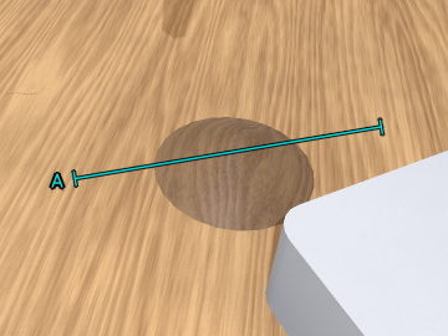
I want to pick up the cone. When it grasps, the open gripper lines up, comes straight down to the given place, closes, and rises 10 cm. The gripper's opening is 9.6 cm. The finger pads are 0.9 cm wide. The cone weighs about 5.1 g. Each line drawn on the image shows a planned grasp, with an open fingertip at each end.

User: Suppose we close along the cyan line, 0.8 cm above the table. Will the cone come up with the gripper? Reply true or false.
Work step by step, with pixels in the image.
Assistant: Open fingertips: (74, 178) and (381, 126)
Way in: clear.
The fingers overlap it by 0.5 cm from their tips.
They meet a corner or a slope.
That's too steep for friction to hold.
Answer: false
